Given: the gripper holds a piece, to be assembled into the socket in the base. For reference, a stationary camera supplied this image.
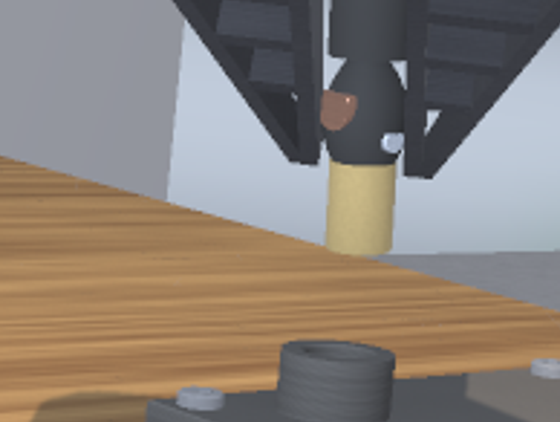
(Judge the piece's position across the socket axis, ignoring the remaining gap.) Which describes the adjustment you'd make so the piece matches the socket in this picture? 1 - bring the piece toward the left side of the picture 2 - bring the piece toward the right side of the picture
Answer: 1
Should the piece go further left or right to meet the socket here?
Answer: left
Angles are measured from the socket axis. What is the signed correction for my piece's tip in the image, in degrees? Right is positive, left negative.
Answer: -3°
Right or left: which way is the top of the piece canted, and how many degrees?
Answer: Left, 3 degrees
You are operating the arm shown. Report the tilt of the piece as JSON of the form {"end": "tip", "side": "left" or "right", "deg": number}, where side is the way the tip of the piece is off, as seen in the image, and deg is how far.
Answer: {"end": "tip", "side": "right", "deg": 3}
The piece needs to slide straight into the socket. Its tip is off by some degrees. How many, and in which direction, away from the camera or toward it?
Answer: 4 degrees, away from the camera.
